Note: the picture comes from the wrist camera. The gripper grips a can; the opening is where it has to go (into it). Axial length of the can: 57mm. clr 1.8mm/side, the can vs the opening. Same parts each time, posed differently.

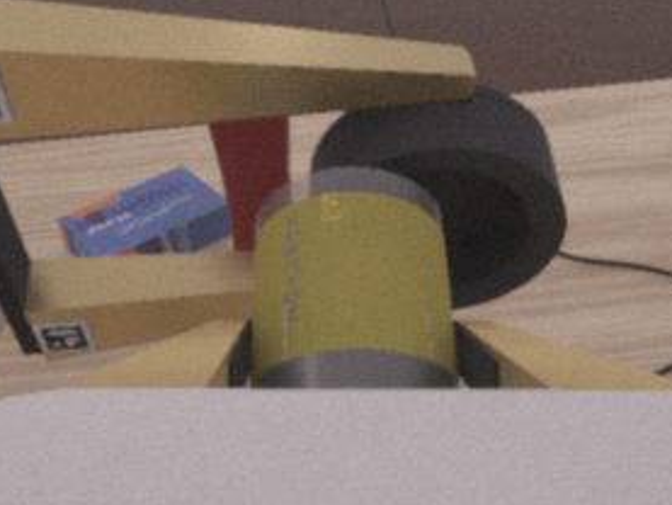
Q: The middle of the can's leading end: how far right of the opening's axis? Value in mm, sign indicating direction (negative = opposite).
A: -20.8
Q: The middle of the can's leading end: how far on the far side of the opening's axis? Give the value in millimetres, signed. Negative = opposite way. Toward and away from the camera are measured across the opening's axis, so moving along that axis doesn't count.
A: -15.6
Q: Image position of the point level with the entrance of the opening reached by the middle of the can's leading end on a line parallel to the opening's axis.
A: (347, 205)

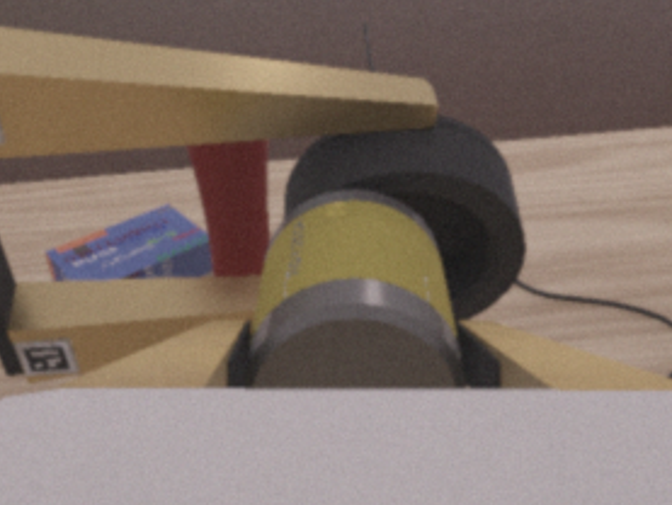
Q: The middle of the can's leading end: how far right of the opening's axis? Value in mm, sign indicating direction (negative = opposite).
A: -12.9
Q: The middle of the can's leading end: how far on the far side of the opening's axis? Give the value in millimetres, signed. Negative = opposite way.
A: -9.9
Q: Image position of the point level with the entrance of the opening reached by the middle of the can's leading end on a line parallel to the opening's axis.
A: (351, 239)

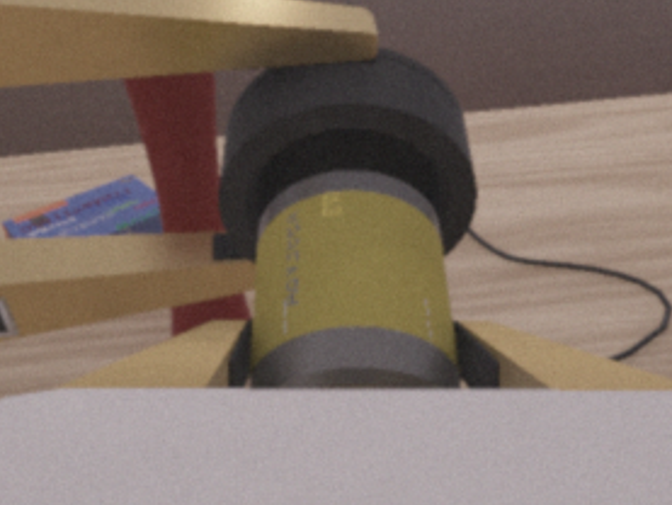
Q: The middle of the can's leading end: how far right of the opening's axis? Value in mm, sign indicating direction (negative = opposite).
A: 0.0
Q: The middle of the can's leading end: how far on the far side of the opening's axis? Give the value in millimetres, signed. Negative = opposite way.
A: 0.0
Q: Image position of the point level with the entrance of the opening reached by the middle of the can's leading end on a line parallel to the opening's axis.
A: (347, 207)
